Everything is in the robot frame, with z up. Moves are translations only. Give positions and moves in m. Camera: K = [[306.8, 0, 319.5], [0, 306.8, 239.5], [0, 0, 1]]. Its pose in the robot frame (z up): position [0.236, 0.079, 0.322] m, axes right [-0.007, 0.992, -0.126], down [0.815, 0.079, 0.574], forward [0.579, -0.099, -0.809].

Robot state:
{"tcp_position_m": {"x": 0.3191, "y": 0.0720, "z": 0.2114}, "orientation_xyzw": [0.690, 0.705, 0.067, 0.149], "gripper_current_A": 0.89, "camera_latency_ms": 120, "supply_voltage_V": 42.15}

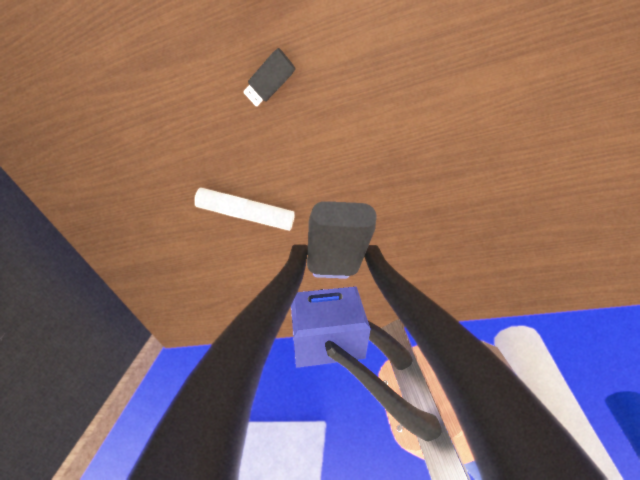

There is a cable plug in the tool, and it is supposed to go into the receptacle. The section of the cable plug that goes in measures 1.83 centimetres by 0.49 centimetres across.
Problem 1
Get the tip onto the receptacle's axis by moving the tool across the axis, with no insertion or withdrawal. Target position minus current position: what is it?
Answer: {"x": 0.0000, "y": -0.0029, "z": -0.0012}
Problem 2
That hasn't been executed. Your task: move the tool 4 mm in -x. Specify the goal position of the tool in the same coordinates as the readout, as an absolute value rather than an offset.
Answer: {"x": 0.3151, "y": 0.0720, "z": 0.2114}
